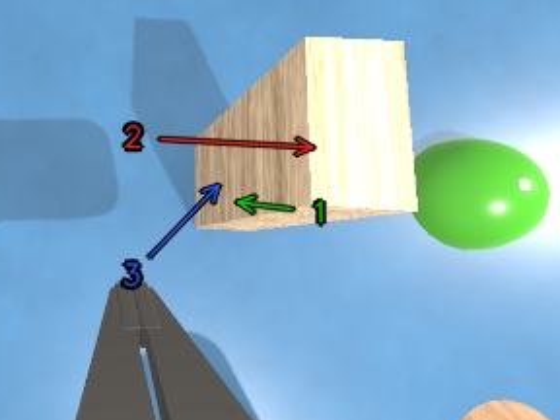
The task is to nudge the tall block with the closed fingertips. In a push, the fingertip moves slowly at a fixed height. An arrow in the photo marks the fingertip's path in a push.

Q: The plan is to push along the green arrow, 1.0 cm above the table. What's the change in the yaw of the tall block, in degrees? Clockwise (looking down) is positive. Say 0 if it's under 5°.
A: 28
